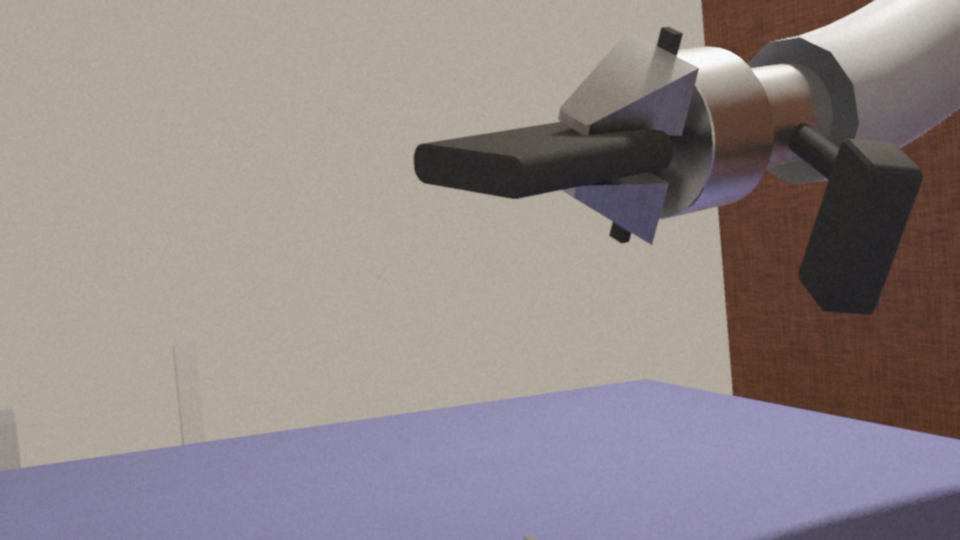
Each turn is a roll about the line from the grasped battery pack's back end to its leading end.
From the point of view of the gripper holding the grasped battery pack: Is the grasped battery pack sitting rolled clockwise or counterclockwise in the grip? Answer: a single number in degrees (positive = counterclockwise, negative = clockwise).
-19
